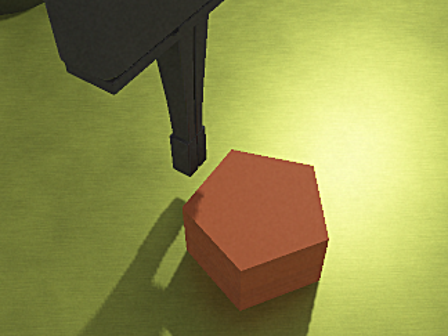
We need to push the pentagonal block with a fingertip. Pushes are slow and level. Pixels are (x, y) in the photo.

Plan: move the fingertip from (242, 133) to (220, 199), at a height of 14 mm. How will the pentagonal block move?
It slides, and turns counterclockwise by about 25° (seen from above).
